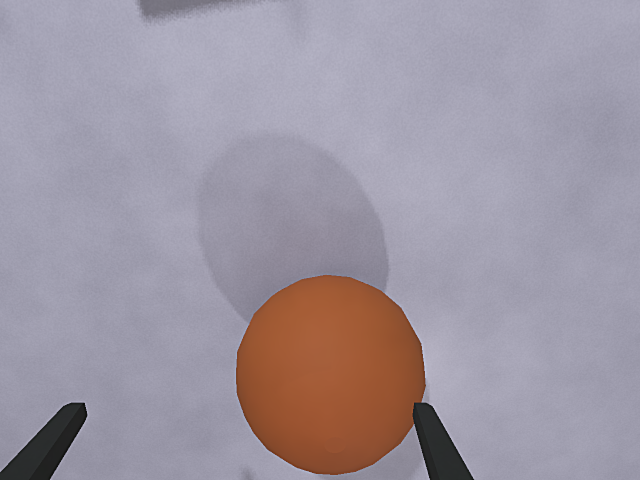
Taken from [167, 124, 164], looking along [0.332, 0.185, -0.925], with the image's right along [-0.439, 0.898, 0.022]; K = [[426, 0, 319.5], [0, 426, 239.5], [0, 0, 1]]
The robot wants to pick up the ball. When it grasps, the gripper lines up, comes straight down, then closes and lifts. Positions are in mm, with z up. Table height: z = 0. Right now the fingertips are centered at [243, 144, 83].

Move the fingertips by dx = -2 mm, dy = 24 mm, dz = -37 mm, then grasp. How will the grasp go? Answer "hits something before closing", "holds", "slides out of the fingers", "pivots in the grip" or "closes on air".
slides out of the fingers

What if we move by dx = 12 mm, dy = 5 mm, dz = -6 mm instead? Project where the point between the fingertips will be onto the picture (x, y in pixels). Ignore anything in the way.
[254, 430]

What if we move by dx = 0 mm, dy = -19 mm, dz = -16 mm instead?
[193, 342]

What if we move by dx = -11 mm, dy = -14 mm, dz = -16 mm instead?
[225, 316]

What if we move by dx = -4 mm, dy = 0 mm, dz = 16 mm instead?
[248, 453]
